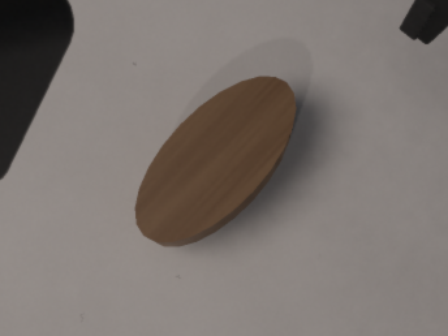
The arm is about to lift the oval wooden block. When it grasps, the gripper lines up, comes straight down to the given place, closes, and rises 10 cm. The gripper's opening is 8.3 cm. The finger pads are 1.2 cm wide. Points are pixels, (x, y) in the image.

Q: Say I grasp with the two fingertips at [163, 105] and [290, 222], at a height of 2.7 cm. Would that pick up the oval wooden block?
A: Yes.
